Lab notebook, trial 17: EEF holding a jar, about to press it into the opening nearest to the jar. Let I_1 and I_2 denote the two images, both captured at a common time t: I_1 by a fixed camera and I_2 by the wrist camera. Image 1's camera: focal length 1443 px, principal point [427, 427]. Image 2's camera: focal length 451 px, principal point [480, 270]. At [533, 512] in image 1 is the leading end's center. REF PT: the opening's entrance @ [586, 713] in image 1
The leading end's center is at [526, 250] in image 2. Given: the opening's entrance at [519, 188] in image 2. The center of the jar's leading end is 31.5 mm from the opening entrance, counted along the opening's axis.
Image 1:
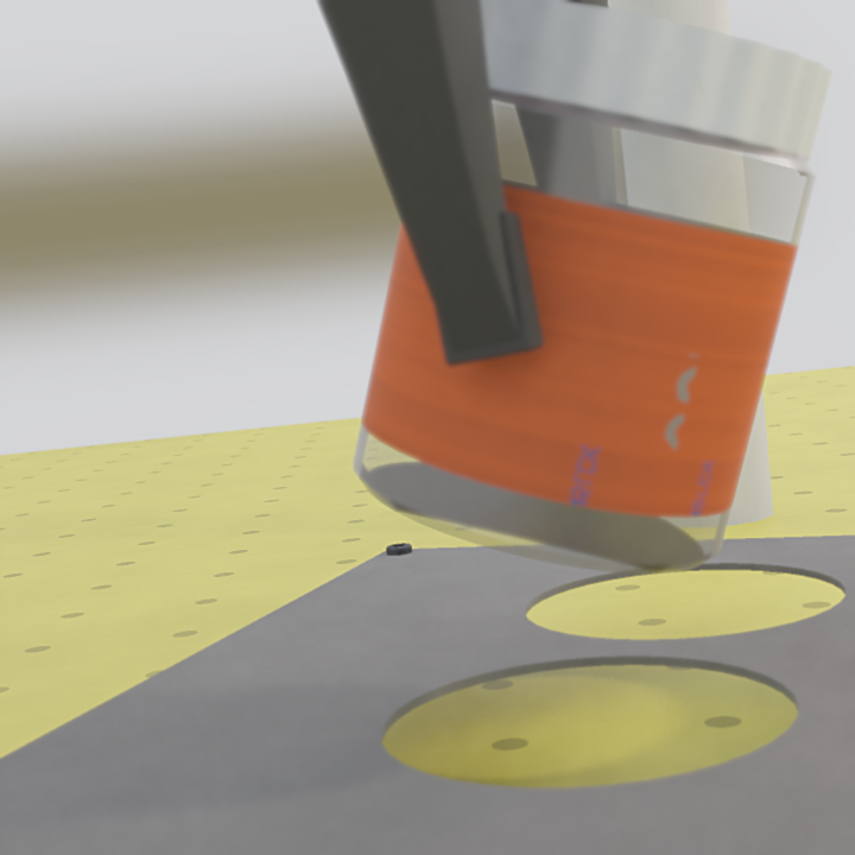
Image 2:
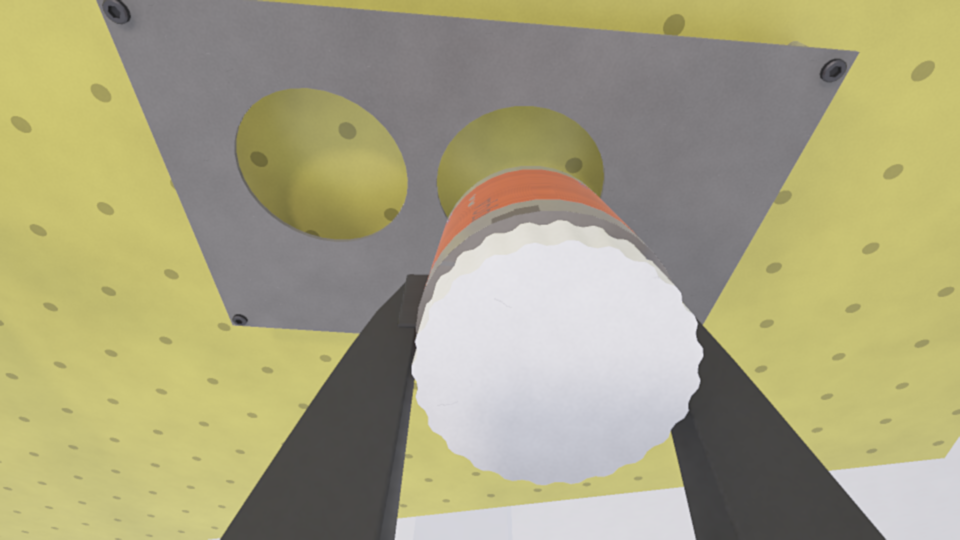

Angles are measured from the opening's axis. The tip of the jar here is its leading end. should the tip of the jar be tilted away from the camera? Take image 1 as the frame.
no

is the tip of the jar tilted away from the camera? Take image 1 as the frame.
yes

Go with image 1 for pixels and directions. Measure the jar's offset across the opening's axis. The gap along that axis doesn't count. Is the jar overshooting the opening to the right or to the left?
left

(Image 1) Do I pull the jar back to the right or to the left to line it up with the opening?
right

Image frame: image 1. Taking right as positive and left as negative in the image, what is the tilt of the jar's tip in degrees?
-18°
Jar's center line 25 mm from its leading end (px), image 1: [570, 351]
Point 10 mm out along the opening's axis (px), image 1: [580, 649]
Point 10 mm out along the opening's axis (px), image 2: [521, 203]
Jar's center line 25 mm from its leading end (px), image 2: [533, 280]
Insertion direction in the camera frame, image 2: [0.02, -0.65, 0.76]
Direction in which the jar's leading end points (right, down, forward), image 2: [0.02, -0.37, 0.93]
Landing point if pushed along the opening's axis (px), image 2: [522, 200]
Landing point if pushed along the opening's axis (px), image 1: [553, 715]

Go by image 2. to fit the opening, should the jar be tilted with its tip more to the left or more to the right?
right
